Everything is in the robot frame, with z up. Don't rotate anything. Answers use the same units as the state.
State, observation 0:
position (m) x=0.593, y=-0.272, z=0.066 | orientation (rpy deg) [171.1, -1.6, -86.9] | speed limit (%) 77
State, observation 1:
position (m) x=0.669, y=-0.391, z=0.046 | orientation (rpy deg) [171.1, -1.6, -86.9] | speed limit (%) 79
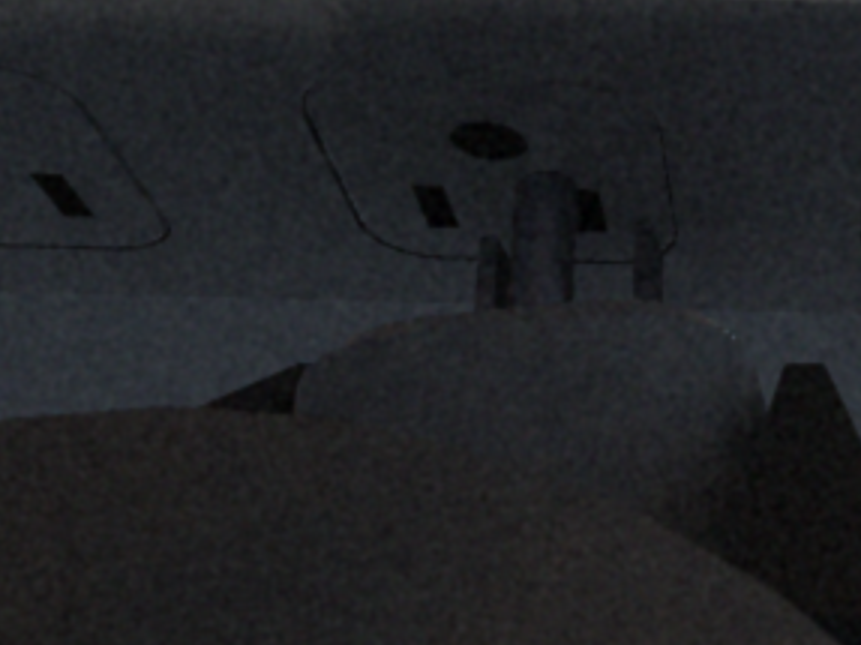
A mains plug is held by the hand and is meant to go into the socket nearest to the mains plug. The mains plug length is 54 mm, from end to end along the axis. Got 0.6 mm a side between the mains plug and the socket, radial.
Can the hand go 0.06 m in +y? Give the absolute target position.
x=0.669, y=-0.331, z=0.046
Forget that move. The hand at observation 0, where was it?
x=0.593, y=-0.272, z=0.066
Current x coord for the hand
0.669
